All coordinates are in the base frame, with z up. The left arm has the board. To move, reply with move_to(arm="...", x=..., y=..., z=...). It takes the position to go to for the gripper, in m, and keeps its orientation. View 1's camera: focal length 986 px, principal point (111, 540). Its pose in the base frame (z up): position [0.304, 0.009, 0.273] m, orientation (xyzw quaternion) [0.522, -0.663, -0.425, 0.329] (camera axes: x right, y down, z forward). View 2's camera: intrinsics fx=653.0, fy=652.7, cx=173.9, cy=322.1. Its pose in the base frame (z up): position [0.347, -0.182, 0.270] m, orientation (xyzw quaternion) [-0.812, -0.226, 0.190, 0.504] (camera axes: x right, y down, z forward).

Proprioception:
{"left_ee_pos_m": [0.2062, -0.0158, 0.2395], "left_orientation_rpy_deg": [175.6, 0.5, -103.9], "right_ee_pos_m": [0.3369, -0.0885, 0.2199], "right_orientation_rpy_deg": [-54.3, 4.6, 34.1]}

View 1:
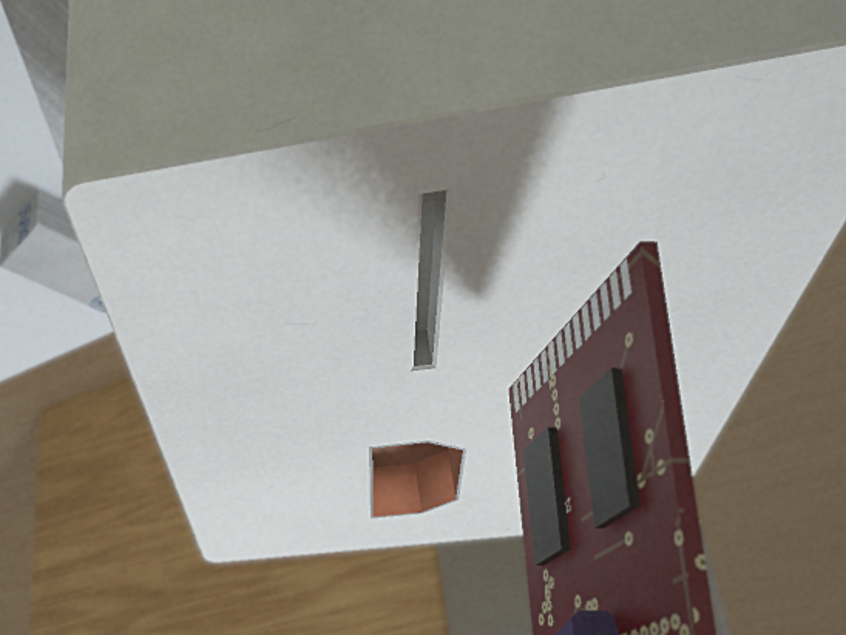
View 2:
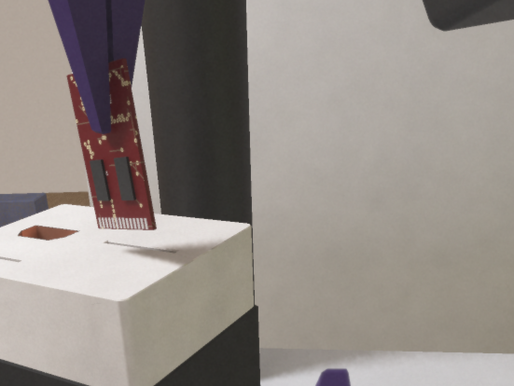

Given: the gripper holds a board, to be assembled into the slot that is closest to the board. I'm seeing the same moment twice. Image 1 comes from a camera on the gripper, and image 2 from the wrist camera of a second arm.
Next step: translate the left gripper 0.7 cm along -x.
move_to(arm="left", x=0.1992, y=-0.0158, z=0.2395)
